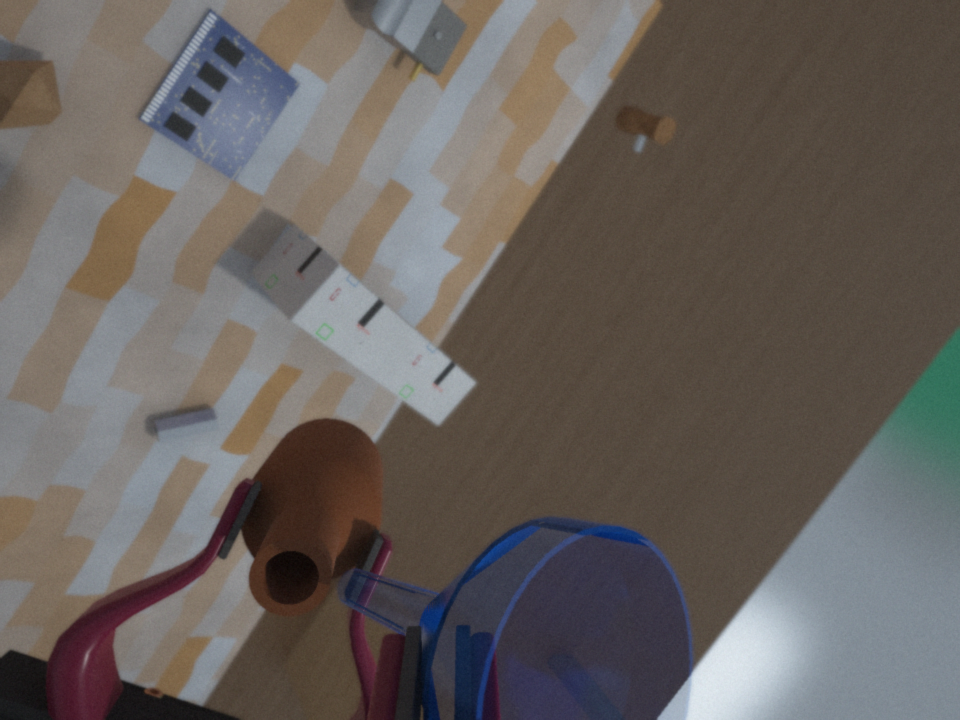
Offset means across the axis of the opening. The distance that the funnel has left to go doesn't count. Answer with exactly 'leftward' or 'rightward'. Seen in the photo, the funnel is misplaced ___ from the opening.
rightward
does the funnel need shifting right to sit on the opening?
no
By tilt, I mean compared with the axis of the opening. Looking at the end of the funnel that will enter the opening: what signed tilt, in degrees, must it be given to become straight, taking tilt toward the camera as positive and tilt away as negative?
17.0°
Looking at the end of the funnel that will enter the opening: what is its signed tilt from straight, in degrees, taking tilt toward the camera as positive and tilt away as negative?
-17.0°
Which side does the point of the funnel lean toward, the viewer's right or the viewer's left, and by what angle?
The viewer's left, 28.2°
